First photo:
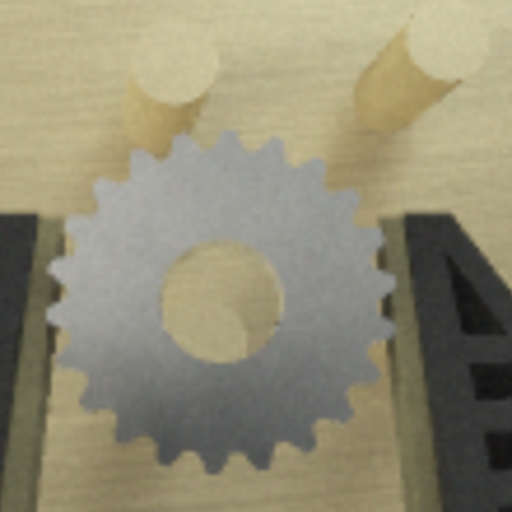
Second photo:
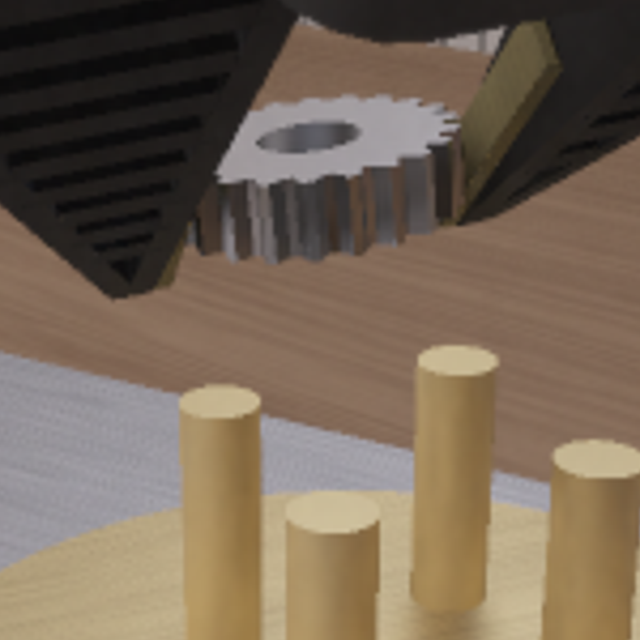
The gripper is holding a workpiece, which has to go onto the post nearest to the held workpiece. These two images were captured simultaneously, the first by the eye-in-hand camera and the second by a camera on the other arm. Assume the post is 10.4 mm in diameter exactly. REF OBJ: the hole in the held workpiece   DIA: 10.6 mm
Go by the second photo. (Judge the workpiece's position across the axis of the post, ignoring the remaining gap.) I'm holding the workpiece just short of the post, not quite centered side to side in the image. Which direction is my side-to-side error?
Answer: Leftward.
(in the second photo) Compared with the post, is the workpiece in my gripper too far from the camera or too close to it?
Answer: It's too far from the camera.
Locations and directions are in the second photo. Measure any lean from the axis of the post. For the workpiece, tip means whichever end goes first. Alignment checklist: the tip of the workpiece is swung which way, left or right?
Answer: right
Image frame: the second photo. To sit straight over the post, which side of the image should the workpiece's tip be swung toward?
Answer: Left
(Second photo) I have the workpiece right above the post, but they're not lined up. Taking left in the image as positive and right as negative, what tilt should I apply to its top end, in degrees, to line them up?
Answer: -5°
